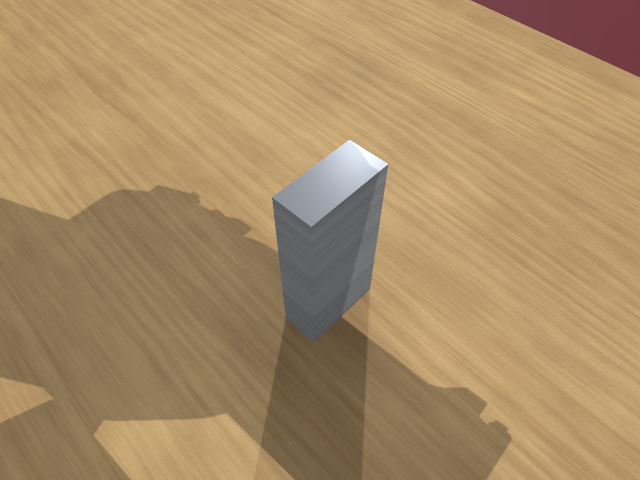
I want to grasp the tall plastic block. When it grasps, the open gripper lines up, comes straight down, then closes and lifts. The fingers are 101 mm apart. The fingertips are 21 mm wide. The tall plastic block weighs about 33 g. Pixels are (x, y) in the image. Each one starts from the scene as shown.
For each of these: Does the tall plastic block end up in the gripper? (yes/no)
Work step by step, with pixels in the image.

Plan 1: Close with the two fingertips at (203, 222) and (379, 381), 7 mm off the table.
Way in: clear.
The fingers overlap it by 65 mm from their tips.
Width at the pads: 19 mm
Once gripped, the pads press on it about 10° from head-on.
Weight: about 33 g
Center of mass: (329, 251), 11 mm horizontally from the middle of where it's gripped
The pads can hold that.
Answer: yes

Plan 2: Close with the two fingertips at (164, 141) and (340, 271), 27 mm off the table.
Way in: a finger hits the tall plastic block at (369, 169).
Answer: no

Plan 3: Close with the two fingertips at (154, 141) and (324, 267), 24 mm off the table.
Way in: a finger hits the tall plastic block at (349, 161).
Answer: no

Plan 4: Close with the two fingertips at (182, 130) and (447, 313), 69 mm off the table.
Way in: clear.
The fingers overlap it by 3 mm from their tips.
Width at the pads: 15 mm
Once gripped, the pads press on it head-on.
Weight: about 33 g
Center of mass: (329, 251), 10 mm horizontally from the middle of where it's gripped
The pads can hold that.
Answer: yes

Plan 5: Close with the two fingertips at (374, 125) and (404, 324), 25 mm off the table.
Way in: clear.
The fingers overlap it by 47 mm from their tips.
They only catch its edge, so the first finger pushes it aside.
Answer: no

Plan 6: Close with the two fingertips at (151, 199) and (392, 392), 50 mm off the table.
Way in: clear.
Between the pads: nothing. They close 3 mm to the side of it.
Answer: no
